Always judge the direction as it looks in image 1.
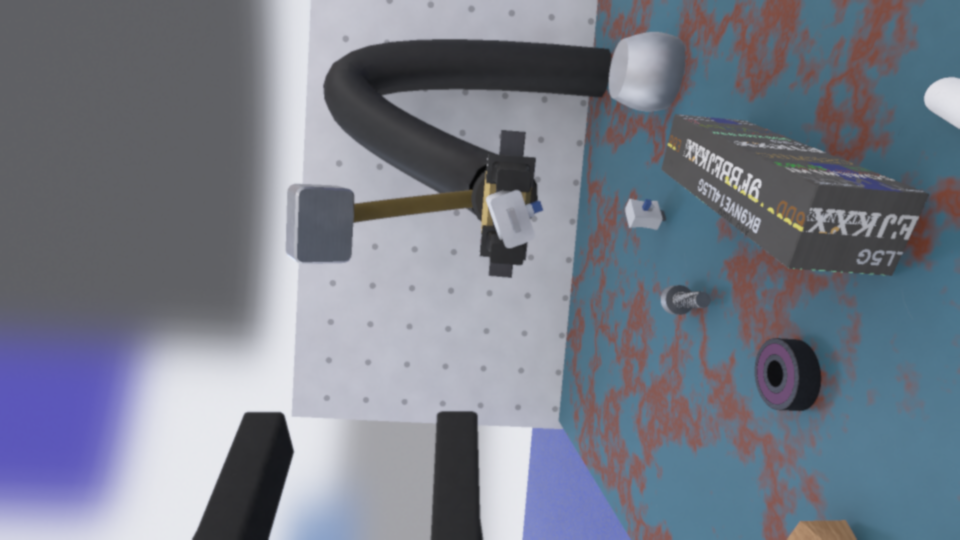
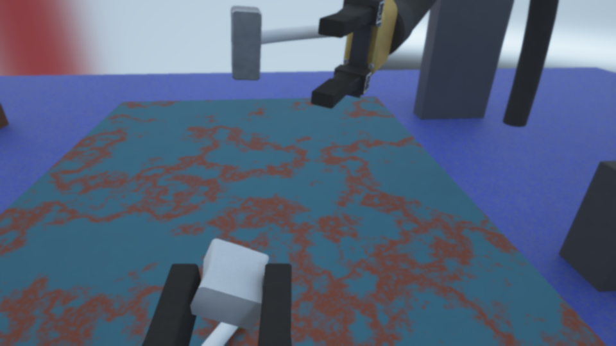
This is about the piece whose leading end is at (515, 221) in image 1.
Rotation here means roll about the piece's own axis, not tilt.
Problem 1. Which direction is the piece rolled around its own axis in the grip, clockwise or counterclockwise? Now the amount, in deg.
Counterclockwise, 24°
